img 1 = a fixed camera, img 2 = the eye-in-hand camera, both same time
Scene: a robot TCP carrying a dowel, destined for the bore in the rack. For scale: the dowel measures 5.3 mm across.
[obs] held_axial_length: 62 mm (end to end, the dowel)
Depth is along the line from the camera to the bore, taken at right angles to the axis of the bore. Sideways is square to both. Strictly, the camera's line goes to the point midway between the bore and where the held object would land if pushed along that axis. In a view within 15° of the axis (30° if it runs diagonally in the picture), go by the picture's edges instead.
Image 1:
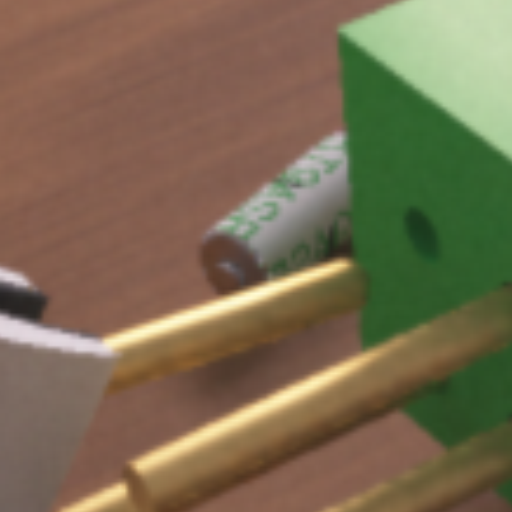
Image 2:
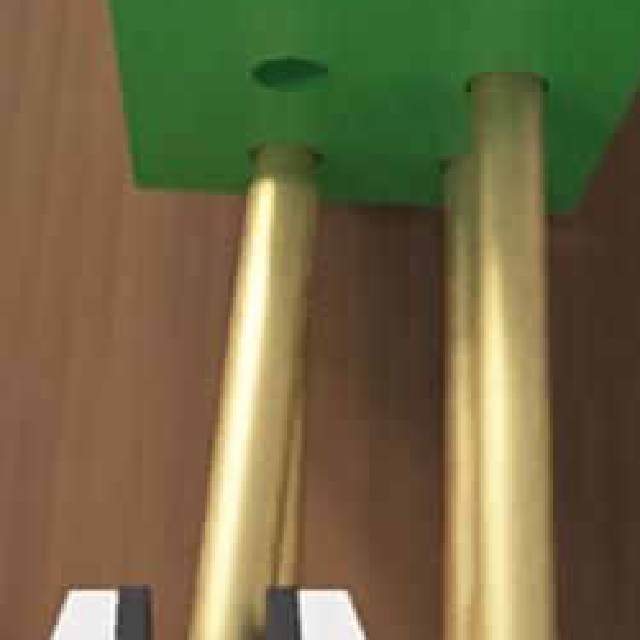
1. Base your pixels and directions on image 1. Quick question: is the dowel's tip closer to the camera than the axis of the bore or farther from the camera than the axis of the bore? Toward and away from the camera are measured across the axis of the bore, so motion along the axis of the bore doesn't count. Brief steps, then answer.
Image 1: tip at (367, 279), bore at (422, 235)
Image 2: tip at (286, 171), bore at (292, 75)
Let g be the gap along the axis, d the offset away from image 1's camera, and s the offset downward in image 1
s ≈ 1.7 mm
In image 1 it looks 6.8 mm out along the axis: 0.9 g + 0.44 d = 6.8
In image 2 it looks -0.1 mm across the axis (right is positive): -0.77 d + 0.64 s = -0.1
Solving: g = 6.8 mm, d = 1.5 mm
Answer: Farther

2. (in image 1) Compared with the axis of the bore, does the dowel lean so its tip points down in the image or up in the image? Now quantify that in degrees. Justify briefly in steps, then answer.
Tip at (367, 279)
20 mm back along its center line: (190, 339)
If it were straight, that would be at (197, 357)
The difference has a component of 20.0 px up in the image
At about 10.42 px/mm, that's 20.0 / 10.42 = 1.9 mm
Its rear end leans asin(1.9 / 20) = 5° that way, so its tip points down in the image
Answer: 5 degrees down

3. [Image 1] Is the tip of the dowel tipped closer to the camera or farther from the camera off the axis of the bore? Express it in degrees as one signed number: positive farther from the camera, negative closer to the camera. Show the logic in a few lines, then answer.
If it were straight, the dowel would be seen about 65° from end-on
It's seen about 65° from end-on
Its rear end leans 65 - 65 = 0°
Answer: 0

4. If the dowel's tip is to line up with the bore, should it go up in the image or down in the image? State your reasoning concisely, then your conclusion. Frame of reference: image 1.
Tip at (367, 279), bore at (422, 235)
Gap along the axis ≈ 6.8 mm
Pushed straight in, it lands at (423, 253)
Its miss has a component of 16.9 px down in the image
Scale that way ≈ 10.09 px/mm
Offset = 16.9 / 10.09 = 1.7 mm
Answer: Up
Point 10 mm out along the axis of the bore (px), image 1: (340, 273)
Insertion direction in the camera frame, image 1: [0.82, -0.29, 0.49]
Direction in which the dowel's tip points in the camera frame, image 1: [0.86, -0.21, 0.47]
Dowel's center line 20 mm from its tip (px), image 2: (255, 432)
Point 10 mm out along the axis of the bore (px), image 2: (286, 200)
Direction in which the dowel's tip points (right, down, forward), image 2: [0.13, -0.86, 0.49]
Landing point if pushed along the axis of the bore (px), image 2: (290, 88)

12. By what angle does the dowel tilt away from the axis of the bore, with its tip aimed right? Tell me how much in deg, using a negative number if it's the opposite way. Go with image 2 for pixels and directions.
4

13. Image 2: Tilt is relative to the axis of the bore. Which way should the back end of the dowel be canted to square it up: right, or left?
It should be canted right.
